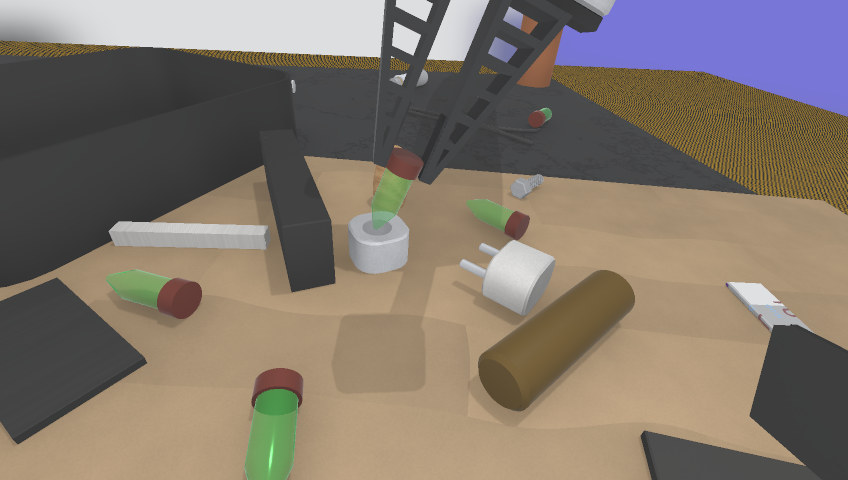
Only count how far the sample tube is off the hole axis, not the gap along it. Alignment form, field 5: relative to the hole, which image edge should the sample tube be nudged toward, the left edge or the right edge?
Right edge

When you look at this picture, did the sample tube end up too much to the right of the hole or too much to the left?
left

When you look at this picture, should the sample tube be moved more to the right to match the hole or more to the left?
right

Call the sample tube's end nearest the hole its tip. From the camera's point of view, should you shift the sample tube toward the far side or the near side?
The far side

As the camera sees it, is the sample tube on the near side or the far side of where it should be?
the near side

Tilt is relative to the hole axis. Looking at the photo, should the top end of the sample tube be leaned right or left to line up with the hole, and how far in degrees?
Left, 20°

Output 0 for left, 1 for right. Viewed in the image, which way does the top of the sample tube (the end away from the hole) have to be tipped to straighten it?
0
